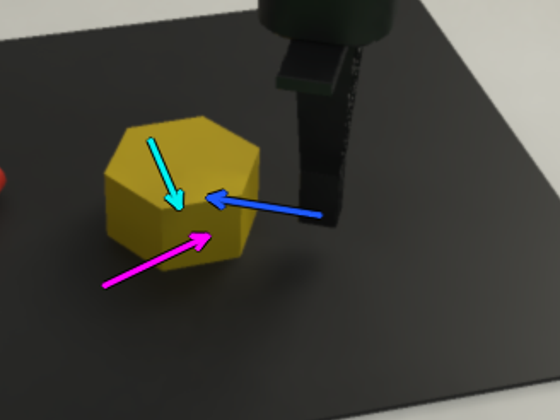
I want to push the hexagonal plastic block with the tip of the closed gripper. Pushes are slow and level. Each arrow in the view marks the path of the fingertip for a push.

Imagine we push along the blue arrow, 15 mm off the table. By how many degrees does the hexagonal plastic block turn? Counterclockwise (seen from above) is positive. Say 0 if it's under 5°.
0
